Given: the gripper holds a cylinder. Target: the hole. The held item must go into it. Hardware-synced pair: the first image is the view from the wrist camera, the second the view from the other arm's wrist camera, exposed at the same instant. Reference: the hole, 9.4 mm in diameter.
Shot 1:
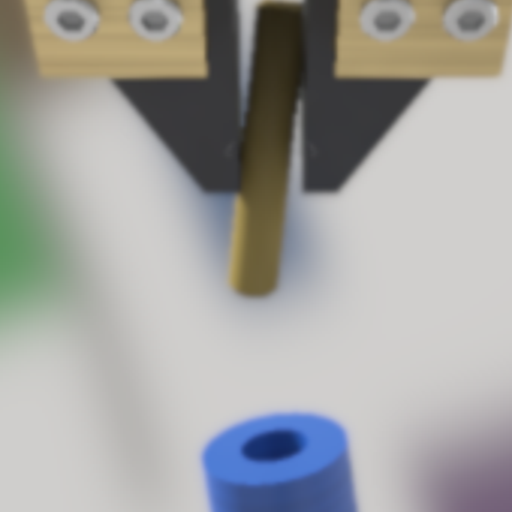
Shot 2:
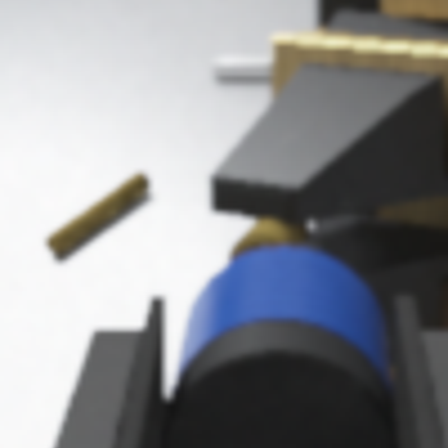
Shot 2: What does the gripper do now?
Tilt the cylinder's rear end 4° to the left and 14° toward the viewer, pivoting on its tip. Shift the cylinder 3 mm to the right. Then push it straight in.
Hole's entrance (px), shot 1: (274, 445)
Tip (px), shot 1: (252, 291)
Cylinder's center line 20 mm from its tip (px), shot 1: (267, 150)
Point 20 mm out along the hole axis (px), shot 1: (252, 304)
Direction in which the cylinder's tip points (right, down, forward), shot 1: [-0.10, 0.98, 0.18]
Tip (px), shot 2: (255, 265)
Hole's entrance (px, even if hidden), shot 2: (283, 344)
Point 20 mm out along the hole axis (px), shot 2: (287, 268)
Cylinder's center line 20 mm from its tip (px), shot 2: (271, 244)
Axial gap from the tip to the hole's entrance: 21 mm
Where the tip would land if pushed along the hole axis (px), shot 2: (248, 342)
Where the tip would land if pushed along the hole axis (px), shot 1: (273, 433)

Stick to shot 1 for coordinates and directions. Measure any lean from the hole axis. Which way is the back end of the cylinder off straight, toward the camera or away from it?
Toward the camera, by 5°.

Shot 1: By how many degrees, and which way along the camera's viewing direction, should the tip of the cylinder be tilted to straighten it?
5° toward the camera
